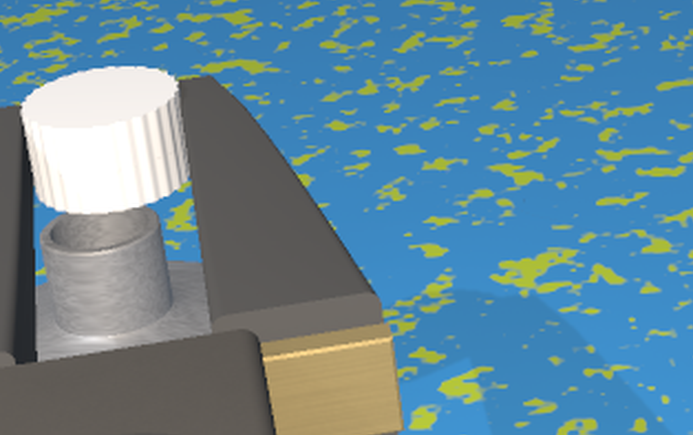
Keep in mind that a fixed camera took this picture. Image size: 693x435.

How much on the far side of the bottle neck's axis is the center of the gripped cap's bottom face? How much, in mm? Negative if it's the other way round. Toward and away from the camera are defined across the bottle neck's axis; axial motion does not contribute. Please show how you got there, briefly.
Lower end at (114, 179), bottle neck at (99, 226)
Gap along the axis ≈ 10.9 mm
Pushed straight on, it lands at (122, 228)
Its miss has a component of 5.5 px nearer to the camera
Scale that way ≈ 2.02 px/mm
Offset = 5.5 / 2.02 = 2.7 mm
=> -2.7

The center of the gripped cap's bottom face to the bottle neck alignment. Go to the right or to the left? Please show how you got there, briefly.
Lower end at (114, 179), bottle neck at (99, 226)
Gap along the axis ≈ 10.9 mm
Pushed straight on, it lands at (122, 228)
Its miss has a component of 22.8 px to the right
Scale that way ≈ 4.93 px/mm
Offset = 22.8 / 4.93 = 4.6 mm
=> Left

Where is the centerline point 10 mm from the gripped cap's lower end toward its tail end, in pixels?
(106, 134)

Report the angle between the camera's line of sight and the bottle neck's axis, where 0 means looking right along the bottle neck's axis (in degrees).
66°

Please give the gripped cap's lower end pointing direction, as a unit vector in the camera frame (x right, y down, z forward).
[0.12, 0.90, 0.42]
